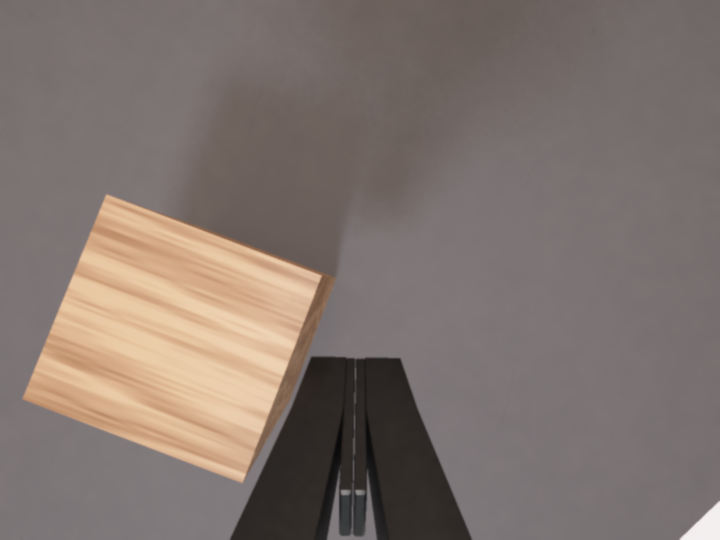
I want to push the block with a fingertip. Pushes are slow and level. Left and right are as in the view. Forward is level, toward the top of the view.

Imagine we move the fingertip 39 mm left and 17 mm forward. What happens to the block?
It slides, and turns counterclockwise by about 15° (seen from above).

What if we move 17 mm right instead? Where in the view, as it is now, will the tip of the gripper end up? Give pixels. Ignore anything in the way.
(417, 376)
